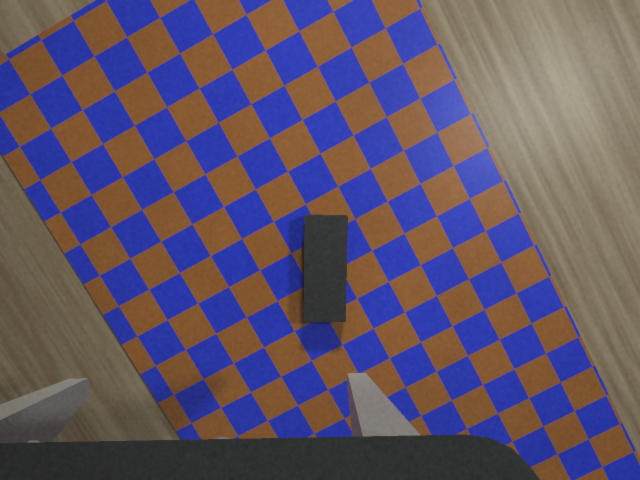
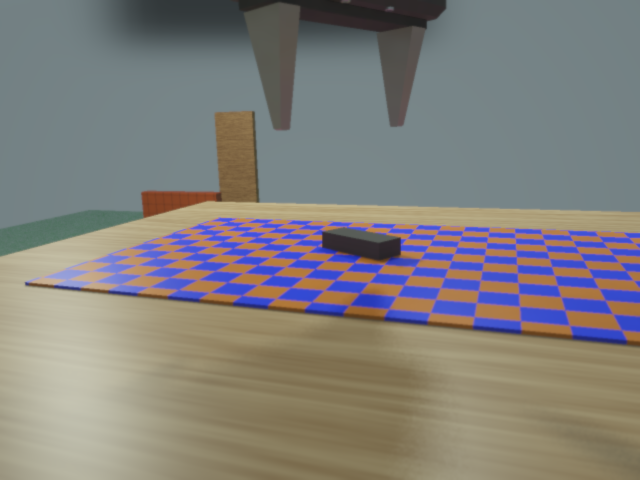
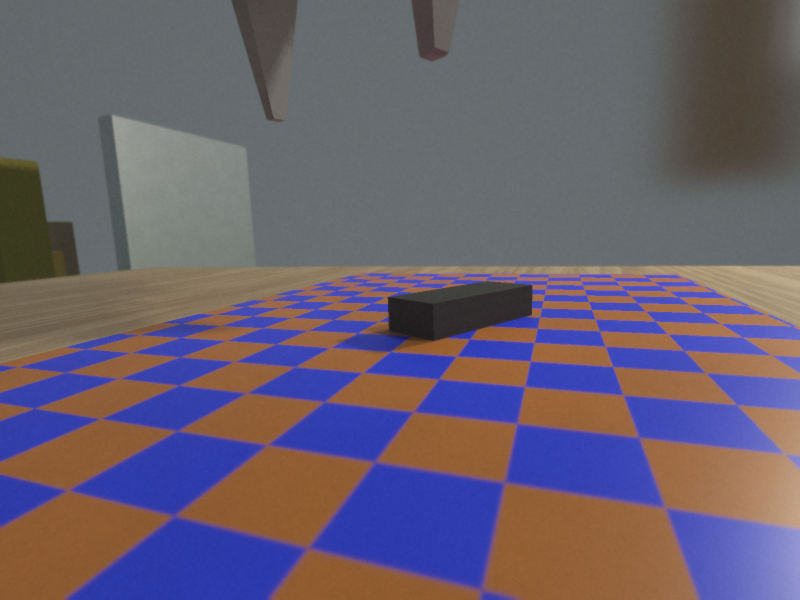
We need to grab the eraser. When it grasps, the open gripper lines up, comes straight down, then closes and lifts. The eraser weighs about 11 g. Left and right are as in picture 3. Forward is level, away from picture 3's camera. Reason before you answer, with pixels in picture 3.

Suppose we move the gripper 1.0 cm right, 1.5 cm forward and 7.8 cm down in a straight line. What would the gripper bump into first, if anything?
Path of the gripper's tip: [338, 95] to [377, 301]
Height above the table: 8.3 cm to 0.5 cm
After 7.4 cm, a finger hits the eraser at [460, 294].
Answer: The eraser
